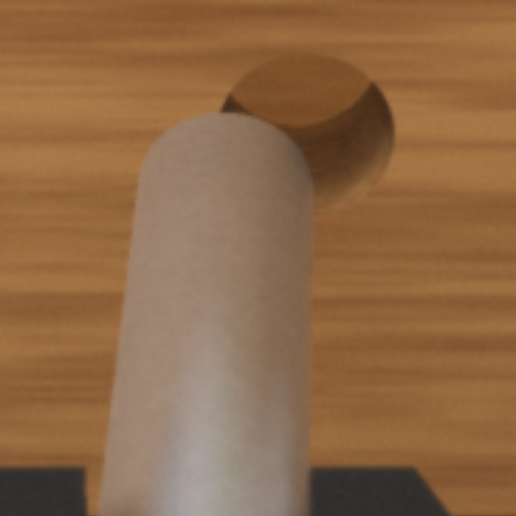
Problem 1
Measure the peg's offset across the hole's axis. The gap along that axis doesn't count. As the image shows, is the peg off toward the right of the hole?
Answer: No

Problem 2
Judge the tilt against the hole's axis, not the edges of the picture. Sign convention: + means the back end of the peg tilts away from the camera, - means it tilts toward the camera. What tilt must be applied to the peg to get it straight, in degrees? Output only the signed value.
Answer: -5

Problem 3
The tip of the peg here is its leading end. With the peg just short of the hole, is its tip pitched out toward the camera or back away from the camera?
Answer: Out toward the camera

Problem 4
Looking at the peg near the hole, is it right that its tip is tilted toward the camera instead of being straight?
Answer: Yes

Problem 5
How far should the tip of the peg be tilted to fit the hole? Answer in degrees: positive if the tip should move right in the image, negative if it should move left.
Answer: -3°
